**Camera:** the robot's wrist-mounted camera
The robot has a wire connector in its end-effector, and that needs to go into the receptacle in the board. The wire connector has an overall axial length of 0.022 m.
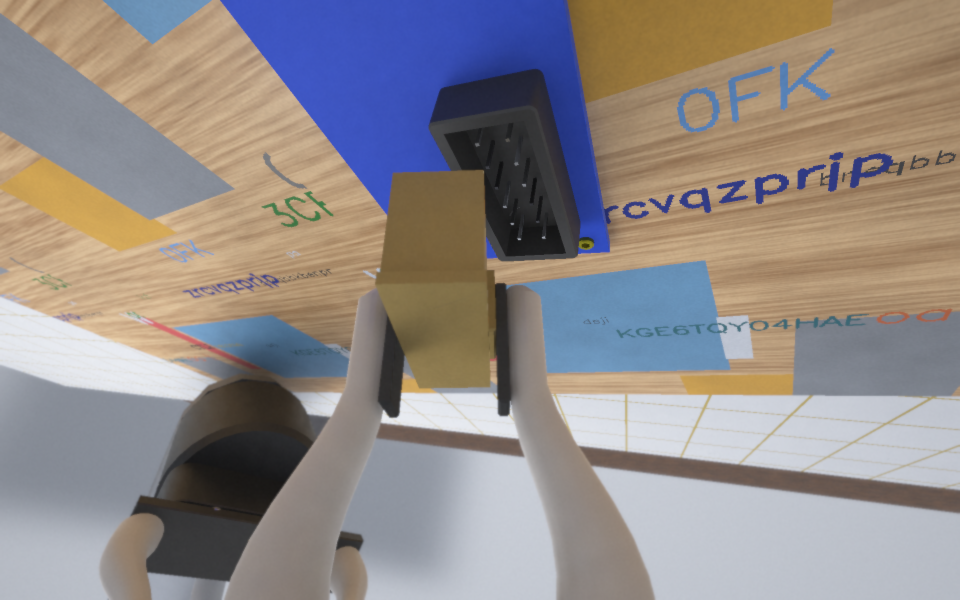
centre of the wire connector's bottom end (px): (449, 244)
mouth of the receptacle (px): (513, 201)
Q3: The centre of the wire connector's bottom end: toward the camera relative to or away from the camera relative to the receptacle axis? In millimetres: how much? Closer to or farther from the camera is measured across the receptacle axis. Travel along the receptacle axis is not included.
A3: toward, 0.2 mm
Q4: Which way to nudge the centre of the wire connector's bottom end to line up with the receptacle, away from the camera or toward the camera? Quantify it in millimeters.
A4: away, 0.2 mm
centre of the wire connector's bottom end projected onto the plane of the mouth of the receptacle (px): (462, 190)
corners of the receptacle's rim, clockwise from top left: (443, 134), (524, 120), (566, 253), (505, 256)
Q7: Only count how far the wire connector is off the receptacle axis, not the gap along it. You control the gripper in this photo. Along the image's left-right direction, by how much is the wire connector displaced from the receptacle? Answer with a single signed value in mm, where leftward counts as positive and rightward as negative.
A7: +10.9 mm
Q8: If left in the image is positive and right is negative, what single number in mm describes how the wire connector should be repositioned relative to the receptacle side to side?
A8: -10.9 mm
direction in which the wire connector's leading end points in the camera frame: [0.00, -0.86, 0.51]
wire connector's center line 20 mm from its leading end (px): (445, 336)
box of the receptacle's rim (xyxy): [443, 120, 566, 256]
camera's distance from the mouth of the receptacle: 10.0 cm
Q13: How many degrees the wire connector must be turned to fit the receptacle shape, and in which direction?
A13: 17° counterclockwise
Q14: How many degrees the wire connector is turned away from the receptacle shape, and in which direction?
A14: 17° clockwise
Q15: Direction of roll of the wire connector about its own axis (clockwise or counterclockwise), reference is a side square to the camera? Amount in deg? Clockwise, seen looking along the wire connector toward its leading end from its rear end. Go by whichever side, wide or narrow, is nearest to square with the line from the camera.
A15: counterclockwise, 7°
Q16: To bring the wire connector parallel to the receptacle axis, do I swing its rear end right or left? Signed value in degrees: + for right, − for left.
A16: -9
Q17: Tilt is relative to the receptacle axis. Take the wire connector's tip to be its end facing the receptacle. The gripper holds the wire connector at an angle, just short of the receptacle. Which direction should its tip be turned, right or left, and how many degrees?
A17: Right, 9 degrees
